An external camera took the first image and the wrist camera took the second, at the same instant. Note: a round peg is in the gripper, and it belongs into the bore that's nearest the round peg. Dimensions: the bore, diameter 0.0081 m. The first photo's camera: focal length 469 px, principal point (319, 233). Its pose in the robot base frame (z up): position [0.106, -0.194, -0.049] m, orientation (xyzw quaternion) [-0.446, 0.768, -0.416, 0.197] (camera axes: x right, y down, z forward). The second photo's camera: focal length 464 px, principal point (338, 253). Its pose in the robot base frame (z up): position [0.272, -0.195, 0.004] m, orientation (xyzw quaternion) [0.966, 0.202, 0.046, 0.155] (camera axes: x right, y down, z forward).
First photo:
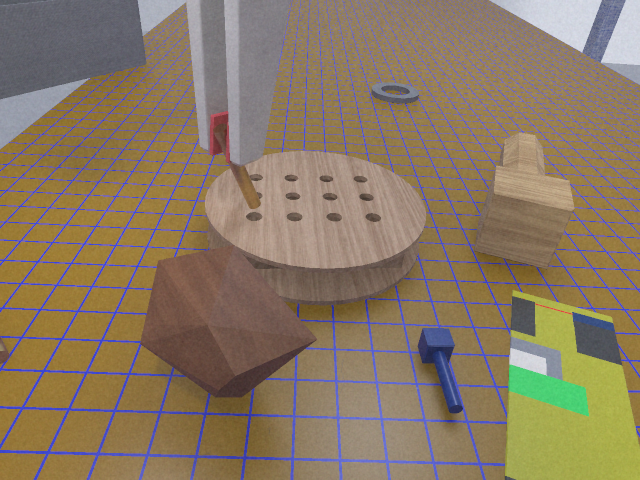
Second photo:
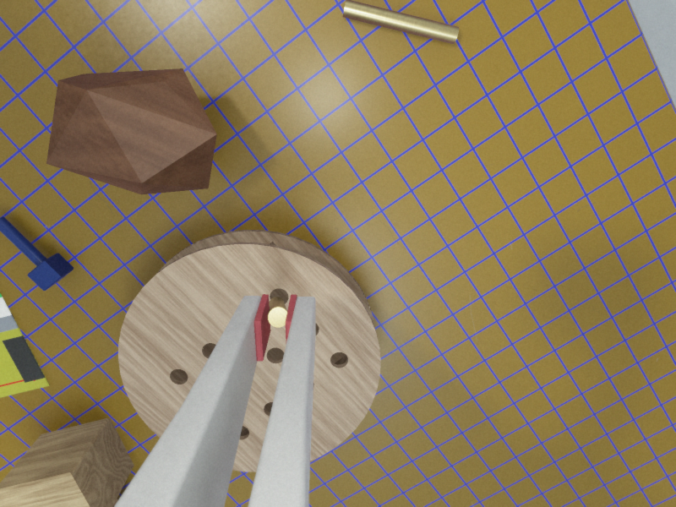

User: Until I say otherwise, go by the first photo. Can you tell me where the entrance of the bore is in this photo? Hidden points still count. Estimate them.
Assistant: (254, 216)
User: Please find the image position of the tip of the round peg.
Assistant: (254, 204)
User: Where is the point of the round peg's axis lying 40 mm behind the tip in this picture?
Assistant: (224, 138)
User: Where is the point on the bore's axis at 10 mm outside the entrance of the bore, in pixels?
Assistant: (253, 199)
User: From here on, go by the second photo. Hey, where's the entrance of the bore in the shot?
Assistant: (279, 297)
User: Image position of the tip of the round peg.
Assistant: (276, 304)
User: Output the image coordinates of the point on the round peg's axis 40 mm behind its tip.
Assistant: (278, 315)
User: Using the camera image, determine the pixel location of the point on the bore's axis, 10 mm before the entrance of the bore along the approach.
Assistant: (276, 307)
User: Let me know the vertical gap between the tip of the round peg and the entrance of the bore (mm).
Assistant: 7.2 mm
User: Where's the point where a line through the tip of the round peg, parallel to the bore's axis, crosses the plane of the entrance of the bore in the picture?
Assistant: (278, 297)
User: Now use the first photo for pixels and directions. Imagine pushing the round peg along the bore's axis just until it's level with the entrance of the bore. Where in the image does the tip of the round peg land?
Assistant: (254, 216)
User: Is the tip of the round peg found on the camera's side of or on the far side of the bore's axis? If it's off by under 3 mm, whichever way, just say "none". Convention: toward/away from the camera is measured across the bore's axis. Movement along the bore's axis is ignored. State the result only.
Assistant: none
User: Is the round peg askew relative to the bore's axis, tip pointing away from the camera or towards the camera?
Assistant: away
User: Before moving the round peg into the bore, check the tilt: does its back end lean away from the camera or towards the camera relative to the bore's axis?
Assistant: towards
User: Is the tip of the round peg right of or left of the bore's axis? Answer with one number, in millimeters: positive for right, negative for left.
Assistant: +0.3
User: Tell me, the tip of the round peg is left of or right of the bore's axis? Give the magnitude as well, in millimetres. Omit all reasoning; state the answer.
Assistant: right, 0.3 mm
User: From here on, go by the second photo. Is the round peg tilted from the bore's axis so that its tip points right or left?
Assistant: left
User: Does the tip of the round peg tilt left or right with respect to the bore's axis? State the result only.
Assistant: left
